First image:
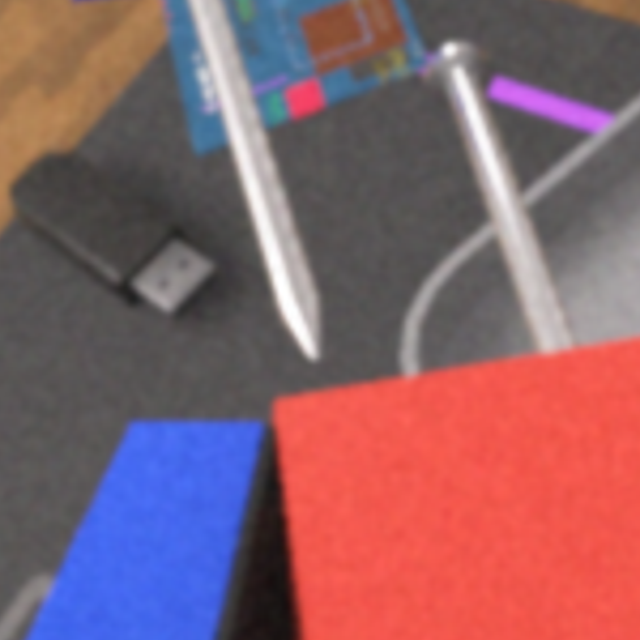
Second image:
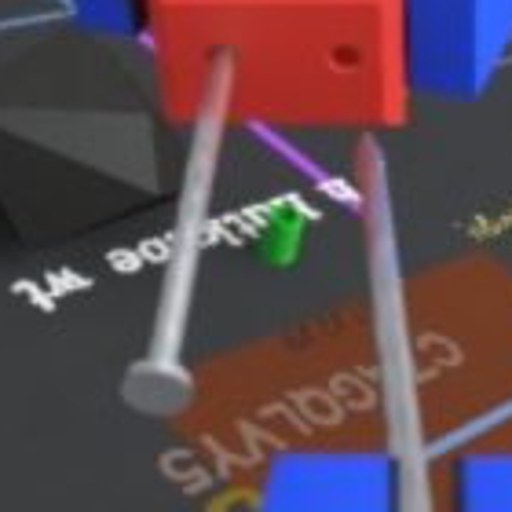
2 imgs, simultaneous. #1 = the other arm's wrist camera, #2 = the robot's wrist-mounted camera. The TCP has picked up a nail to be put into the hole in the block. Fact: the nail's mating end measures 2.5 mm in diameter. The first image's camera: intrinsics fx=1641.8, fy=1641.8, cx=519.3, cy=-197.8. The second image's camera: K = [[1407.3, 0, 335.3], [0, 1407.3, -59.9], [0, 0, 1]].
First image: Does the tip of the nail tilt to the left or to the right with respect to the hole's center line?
Right

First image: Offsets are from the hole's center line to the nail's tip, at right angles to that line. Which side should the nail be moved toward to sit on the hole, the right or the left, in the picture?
right

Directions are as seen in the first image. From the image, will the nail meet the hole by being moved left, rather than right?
No

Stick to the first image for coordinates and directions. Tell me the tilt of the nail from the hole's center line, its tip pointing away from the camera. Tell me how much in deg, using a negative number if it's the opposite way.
11
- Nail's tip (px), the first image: (315,358)
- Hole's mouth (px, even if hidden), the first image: (381,482)
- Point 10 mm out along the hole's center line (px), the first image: (356,358)
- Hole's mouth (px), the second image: (345,58)
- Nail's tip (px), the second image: (365,132)
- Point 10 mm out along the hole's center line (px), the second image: (339,128)
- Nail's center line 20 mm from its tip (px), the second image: (382,270)
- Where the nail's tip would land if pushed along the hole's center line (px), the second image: (370,58)
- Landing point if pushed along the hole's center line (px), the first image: (337,490)
